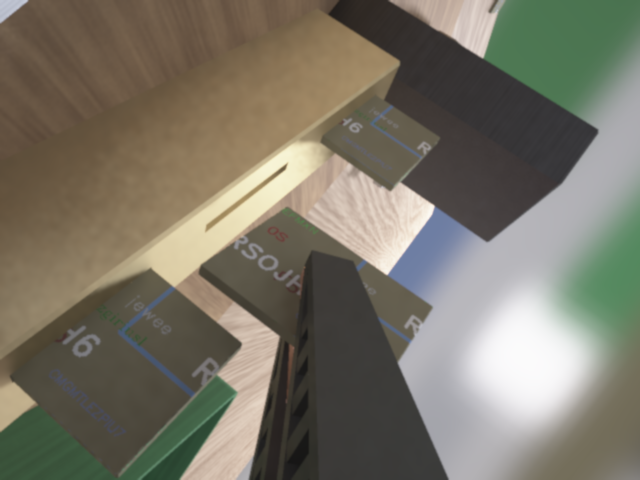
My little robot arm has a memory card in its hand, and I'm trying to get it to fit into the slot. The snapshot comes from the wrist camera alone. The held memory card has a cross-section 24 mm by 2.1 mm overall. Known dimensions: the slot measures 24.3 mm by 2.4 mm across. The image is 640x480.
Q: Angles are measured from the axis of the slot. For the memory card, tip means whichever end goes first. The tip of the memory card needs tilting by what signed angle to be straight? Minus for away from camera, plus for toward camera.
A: +2°

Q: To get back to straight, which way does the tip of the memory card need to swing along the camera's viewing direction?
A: Toward the camera

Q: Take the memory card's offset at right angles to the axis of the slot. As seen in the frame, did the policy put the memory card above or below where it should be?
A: Below

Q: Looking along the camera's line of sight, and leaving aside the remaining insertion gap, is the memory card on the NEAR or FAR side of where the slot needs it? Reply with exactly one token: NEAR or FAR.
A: NEAR

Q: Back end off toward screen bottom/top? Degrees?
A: Toward screen top, 2°

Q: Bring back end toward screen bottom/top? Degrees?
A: Toward screen bottom, 2°

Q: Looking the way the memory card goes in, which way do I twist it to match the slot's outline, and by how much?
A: Counterclockwise, 11°

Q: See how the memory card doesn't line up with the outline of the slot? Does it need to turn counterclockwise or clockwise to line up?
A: counterclockwise
